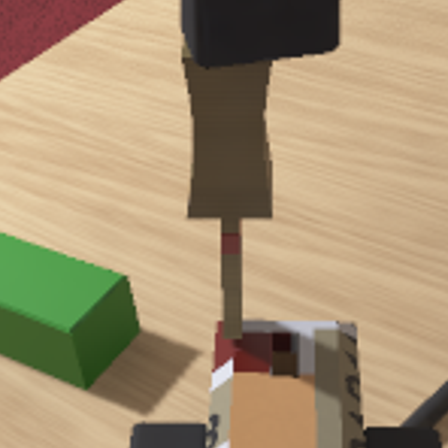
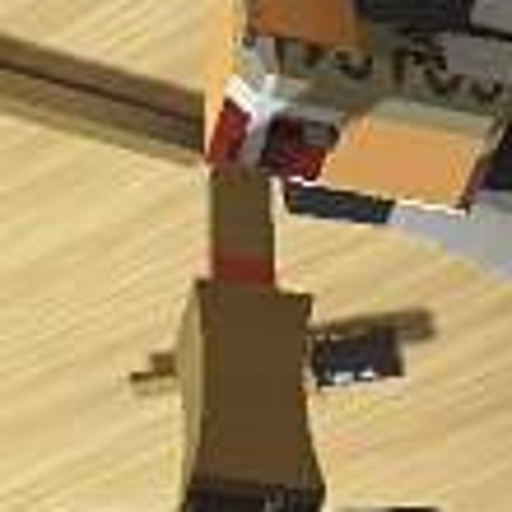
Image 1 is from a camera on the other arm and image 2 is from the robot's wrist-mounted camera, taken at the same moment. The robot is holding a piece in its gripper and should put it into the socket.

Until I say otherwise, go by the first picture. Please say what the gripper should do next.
Move the piece 0.005 m right and 0.004 m to the near side. Then guide it straight in.

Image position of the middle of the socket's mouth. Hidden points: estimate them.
[285, 353]

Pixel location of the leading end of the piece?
[232, 321]

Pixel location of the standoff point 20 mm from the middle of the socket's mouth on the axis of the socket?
[286, 182]

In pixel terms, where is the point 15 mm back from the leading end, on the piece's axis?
[230, 198]

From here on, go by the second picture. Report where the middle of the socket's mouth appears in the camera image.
[303, 132]

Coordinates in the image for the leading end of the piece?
[239, 172]

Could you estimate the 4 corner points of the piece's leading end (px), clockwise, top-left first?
[212, 158], [271, 168], [265, 185], [207, 175]

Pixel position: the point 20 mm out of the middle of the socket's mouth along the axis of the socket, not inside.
[316, 322]

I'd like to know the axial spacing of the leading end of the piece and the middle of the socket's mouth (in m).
0.000

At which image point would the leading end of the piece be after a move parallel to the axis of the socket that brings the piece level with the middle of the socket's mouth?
[239, 171]

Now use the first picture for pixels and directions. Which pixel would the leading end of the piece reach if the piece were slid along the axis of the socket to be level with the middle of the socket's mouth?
[232, 322]

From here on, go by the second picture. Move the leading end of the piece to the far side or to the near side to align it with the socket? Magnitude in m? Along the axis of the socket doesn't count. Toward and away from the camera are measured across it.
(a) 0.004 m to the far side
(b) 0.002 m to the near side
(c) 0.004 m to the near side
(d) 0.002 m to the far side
c
